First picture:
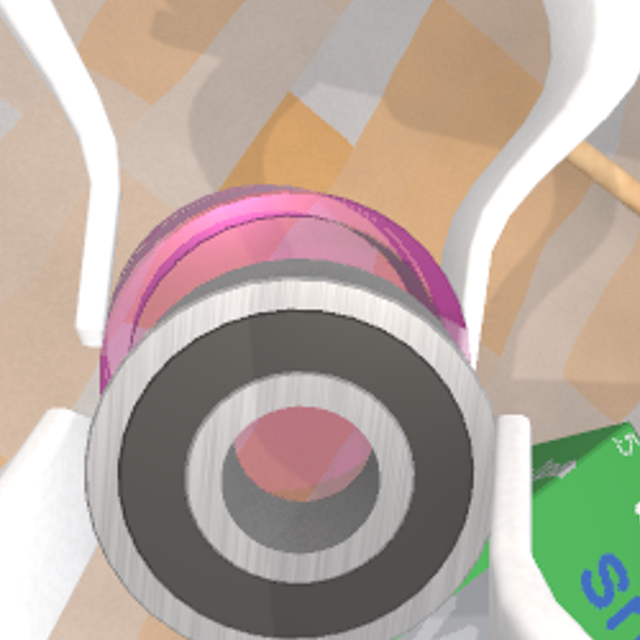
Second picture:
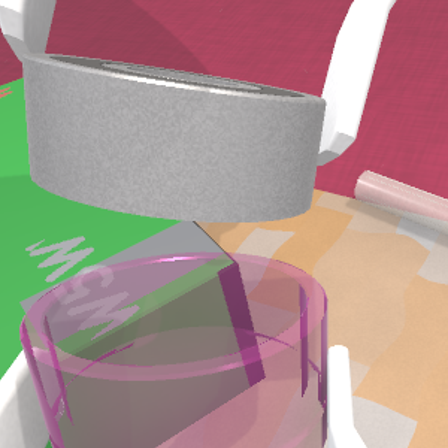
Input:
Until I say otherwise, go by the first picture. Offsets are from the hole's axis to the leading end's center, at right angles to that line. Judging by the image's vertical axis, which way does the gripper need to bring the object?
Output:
Up
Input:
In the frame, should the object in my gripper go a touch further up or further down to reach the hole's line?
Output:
up
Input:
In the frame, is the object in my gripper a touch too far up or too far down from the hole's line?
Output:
down
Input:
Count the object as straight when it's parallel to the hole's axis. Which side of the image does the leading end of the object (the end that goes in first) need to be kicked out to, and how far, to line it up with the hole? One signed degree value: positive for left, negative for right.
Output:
10°
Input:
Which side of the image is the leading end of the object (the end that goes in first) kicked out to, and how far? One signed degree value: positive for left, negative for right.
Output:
-10°
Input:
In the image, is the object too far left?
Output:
Yes
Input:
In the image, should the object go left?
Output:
No
